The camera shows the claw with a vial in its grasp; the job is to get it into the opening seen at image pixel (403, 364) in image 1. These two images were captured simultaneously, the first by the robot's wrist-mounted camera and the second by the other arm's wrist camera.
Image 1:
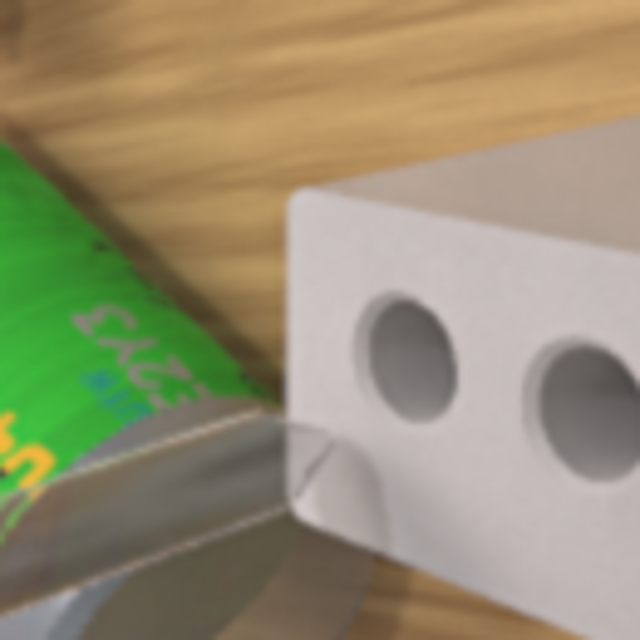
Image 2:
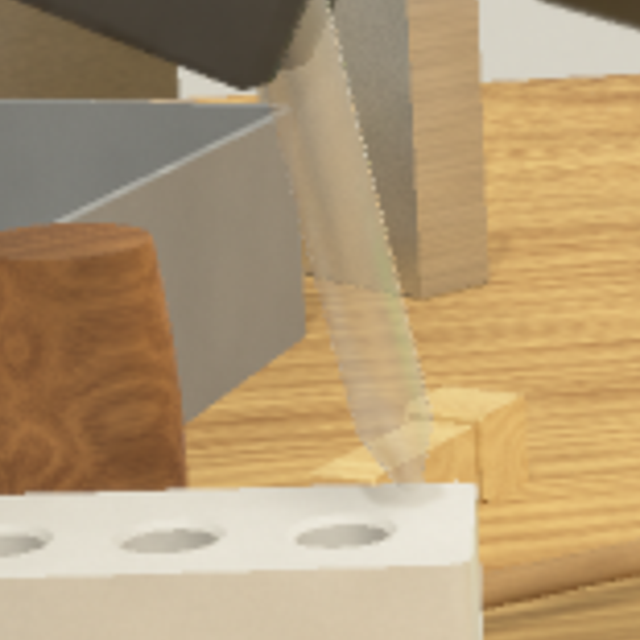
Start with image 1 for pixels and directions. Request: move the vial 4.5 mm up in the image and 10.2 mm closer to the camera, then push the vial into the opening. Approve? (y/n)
No. Tilt the vial's back end 2 deg up in the image and 11 deg farther from the camera, pivoting on its tip. Then make that move, and guide it straight in.
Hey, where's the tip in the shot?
(323, 441)
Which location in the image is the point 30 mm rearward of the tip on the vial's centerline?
(80, 528)
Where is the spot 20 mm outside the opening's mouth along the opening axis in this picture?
(209, 416)
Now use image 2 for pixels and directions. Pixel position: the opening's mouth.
(341, 530)
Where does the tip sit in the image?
(411, 490)
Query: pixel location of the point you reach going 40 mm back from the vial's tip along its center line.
(323, 152)
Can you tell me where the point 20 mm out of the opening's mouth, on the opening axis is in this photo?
(331, 356)
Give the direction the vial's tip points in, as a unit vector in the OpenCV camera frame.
[0.20, 0.91, 0.37]
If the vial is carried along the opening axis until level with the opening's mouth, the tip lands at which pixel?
(412, 507)
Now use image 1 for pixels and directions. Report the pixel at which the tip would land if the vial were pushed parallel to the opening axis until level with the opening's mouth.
(341, 436)
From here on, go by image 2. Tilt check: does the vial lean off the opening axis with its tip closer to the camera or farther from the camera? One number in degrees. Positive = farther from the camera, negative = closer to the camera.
1
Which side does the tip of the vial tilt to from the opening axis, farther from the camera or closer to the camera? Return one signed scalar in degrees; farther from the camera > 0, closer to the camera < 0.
1
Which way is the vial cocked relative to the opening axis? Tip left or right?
right
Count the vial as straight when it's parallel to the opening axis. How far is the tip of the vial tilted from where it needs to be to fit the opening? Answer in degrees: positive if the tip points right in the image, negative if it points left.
+11°
